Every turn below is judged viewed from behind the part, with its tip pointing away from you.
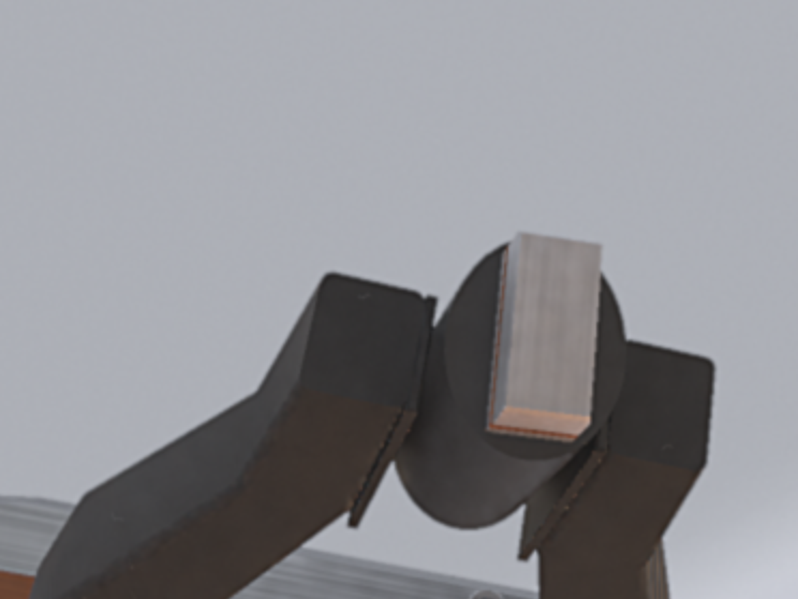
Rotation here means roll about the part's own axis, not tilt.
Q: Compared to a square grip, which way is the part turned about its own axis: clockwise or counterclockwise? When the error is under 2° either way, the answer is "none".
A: Clockwise

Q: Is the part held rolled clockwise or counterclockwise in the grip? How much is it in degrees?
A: 5° clockwise
